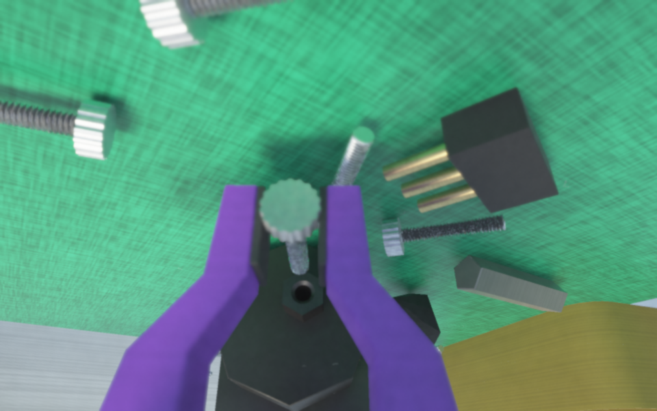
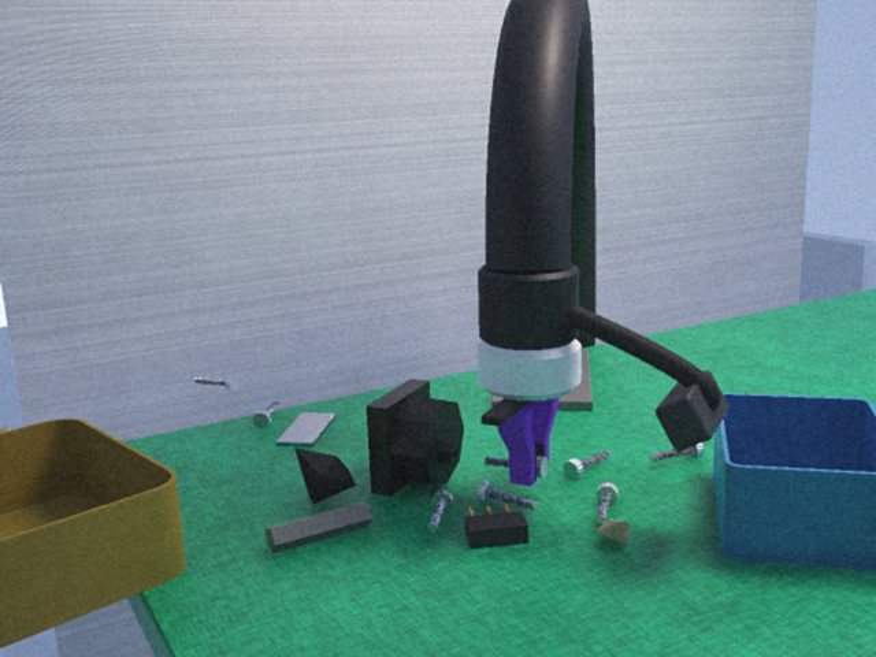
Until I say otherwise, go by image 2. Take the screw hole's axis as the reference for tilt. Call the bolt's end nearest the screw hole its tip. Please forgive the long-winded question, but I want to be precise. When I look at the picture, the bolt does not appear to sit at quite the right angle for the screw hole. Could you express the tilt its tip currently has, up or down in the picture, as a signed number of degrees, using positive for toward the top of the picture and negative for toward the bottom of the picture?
-1.8°
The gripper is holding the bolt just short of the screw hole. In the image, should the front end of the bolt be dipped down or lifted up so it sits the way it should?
up
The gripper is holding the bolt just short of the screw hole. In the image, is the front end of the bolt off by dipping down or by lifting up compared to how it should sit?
down
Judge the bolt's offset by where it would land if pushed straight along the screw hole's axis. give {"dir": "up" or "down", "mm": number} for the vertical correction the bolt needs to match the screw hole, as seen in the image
{"dir": "up", "mm": 1.1}
